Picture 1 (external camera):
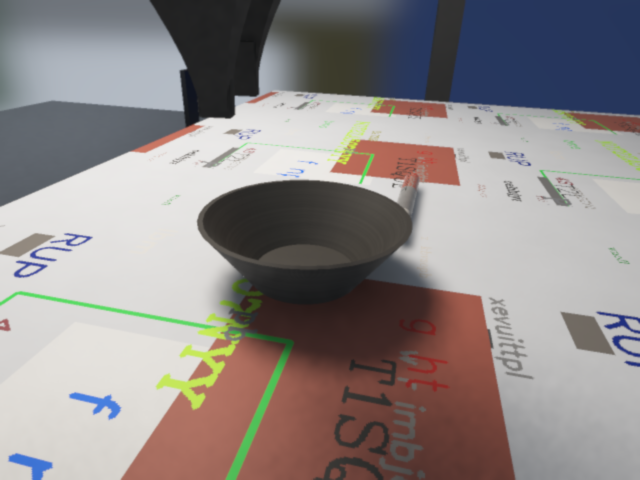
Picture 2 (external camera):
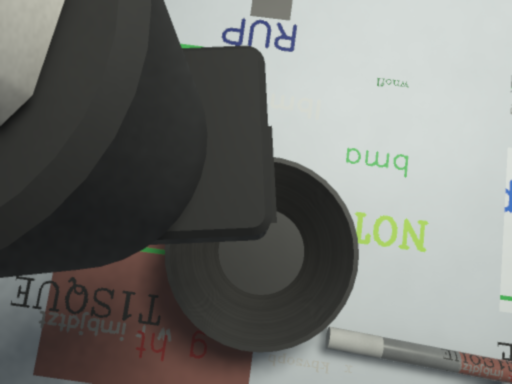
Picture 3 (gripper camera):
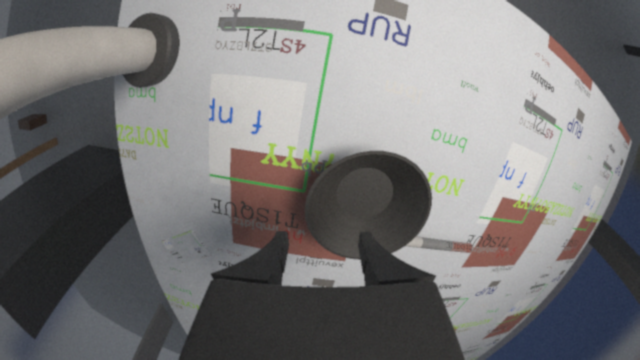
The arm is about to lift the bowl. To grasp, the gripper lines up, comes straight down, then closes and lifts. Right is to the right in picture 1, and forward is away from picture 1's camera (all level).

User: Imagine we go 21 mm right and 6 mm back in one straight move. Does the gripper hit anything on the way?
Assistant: No.
